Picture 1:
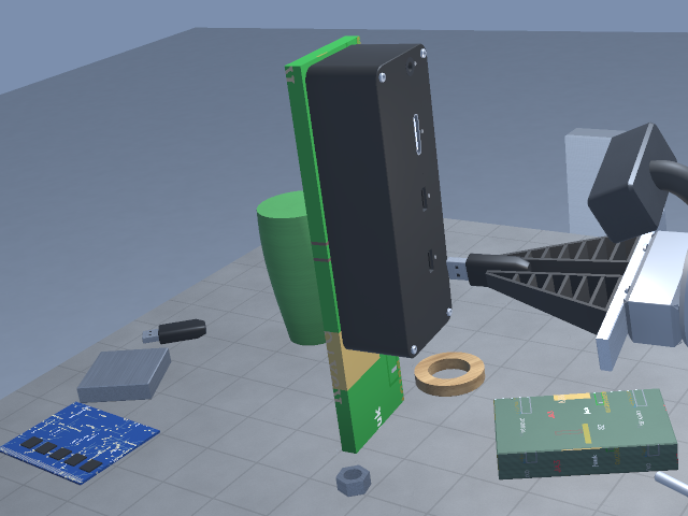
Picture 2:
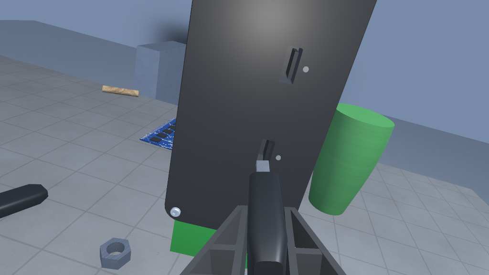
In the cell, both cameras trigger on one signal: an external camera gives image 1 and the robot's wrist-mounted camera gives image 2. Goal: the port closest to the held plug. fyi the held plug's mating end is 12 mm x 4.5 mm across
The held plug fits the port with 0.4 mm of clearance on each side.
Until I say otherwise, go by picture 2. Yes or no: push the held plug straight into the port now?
No. Swing the held plug's rear end 3° left, pivoting on its tip. Roll it 14° clockwise, as seen from its rear end. Shift the held plug 0.8 mm right and 3.0 mm closer to the camera. Then push it straight in.

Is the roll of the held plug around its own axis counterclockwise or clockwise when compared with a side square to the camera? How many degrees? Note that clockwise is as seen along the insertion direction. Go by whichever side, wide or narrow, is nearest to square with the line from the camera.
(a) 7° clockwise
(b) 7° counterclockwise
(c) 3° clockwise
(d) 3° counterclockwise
c

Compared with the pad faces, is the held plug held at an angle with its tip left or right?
left

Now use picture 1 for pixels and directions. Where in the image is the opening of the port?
[430, 261]

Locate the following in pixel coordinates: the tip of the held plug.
[448, 268]

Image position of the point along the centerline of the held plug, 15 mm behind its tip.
[475, 269]

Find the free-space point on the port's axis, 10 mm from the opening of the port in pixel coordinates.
[447, 262]

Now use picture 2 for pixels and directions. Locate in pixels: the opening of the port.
[265, 154]

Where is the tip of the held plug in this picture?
[262, 174]

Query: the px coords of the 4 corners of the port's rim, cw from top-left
[262, 138], [275, 141], [267, 169], [255, 166]

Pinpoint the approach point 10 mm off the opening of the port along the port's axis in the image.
[264, 166]

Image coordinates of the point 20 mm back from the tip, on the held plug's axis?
[264, 208]

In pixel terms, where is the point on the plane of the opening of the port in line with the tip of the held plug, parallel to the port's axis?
[262, 161]

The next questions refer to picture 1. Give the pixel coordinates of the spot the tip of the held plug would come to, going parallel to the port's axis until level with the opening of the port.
[431, 266]
